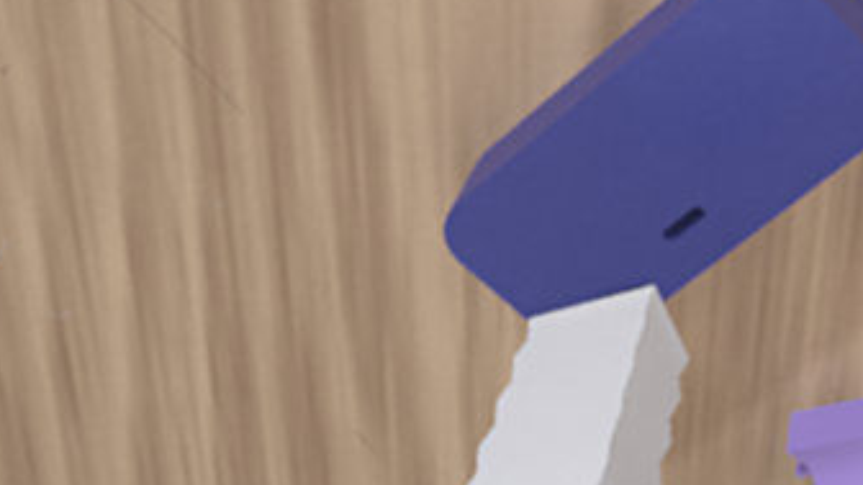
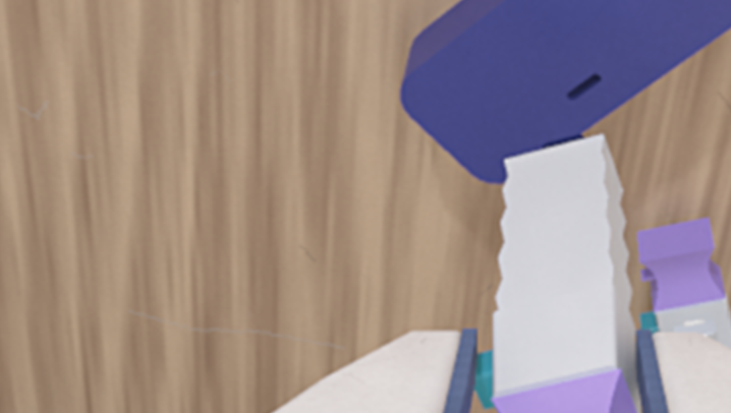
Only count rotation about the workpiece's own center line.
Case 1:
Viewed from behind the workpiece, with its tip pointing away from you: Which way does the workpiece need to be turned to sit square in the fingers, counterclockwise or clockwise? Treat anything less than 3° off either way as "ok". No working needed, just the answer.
Clockwise

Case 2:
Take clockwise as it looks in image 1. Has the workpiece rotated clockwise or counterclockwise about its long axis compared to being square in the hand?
Counterclockwise
